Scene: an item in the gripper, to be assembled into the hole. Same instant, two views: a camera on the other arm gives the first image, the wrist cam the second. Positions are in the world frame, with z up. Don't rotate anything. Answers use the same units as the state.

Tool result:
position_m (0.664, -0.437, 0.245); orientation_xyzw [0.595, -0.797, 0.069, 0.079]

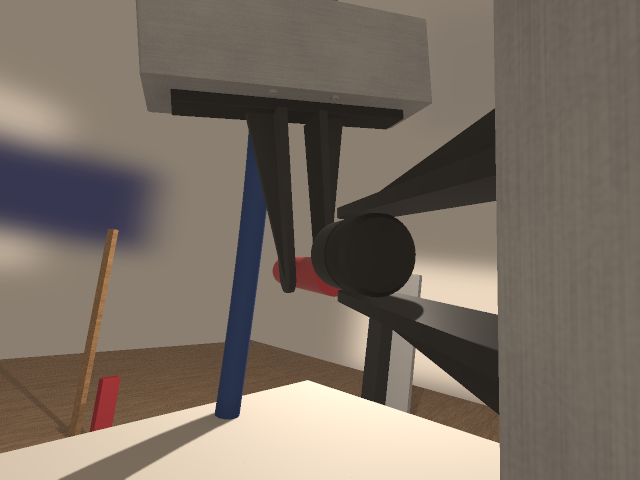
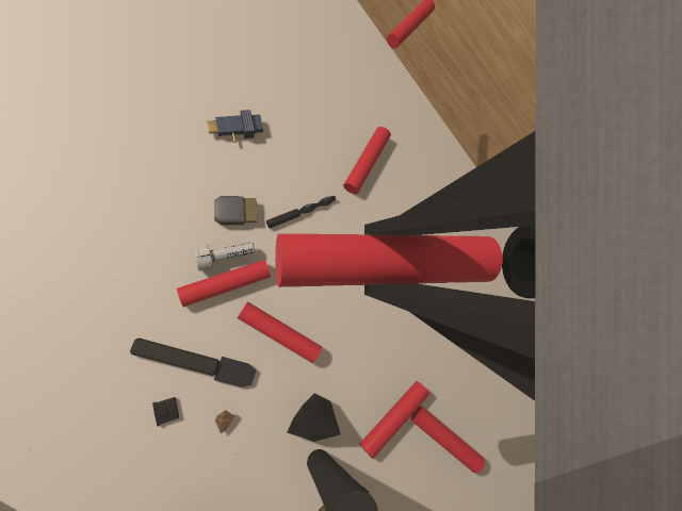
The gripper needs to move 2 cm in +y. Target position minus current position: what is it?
(0.000, 0.020, 0.000)
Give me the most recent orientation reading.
[0.595, -0.797, 0.069, 0.079]
